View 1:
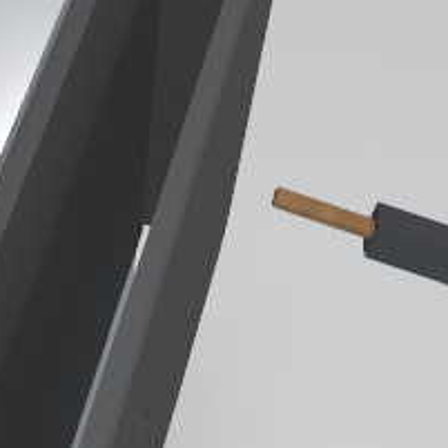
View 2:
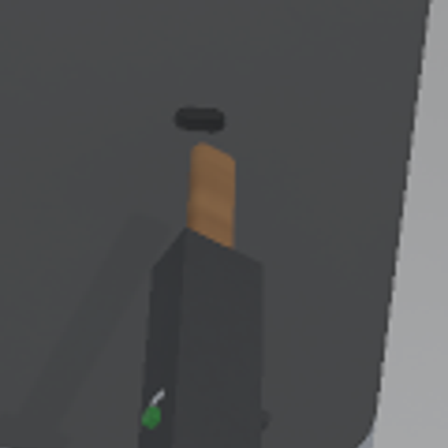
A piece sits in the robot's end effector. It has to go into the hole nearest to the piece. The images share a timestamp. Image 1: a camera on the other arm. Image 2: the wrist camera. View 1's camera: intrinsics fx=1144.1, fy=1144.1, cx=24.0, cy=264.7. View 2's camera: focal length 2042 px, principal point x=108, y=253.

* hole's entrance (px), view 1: x=224, y=192
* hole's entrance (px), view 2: x=200, y=120
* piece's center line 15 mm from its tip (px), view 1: x=390, y=235
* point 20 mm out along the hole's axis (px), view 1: x=385, y=231
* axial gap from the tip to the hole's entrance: 6.1 mm
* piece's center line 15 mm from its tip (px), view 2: x=206, y=289
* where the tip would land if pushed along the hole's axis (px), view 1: x=226, y=185
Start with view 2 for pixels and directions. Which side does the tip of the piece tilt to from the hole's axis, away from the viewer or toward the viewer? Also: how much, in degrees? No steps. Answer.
9° toward
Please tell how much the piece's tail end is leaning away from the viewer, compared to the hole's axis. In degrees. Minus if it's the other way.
9
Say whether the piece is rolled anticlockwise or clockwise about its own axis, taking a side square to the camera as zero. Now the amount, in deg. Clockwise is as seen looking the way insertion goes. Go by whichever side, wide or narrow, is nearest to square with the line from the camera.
30° clockwise
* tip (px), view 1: x=274, y=196
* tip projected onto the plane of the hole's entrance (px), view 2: x=214, y=120
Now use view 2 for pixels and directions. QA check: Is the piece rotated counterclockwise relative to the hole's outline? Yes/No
No
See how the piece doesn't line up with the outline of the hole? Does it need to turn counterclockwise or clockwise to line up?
counterclockwise
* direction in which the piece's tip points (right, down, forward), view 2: [0.07, -0.65, 0.76]
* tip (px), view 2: x=213, y=157
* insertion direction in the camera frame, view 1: [-0.95, -0.25, 0.20]
